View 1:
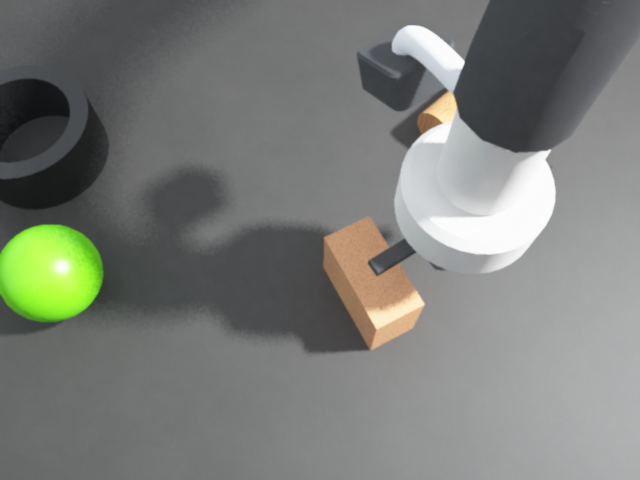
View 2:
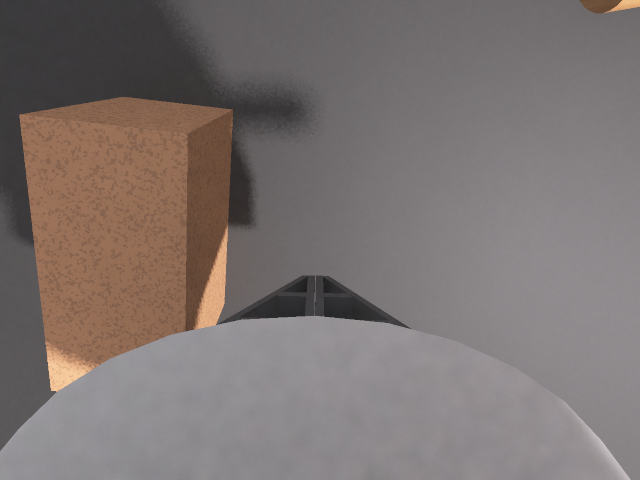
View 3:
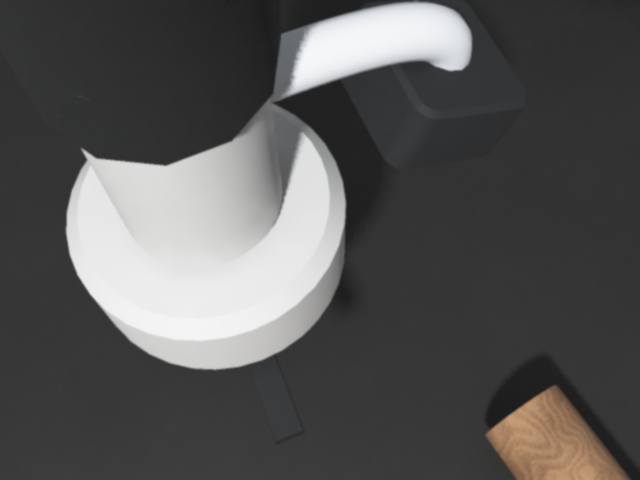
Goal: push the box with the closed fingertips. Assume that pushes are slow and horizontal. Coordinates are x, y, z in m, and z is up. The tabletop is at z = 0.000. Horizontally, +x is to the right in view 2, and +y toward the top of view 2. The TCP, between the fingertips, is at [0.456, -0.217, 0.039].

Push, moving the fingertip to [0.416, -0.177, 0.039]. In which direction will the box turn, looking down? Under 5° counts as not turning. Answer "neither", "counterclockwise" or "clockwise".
counterclockwise
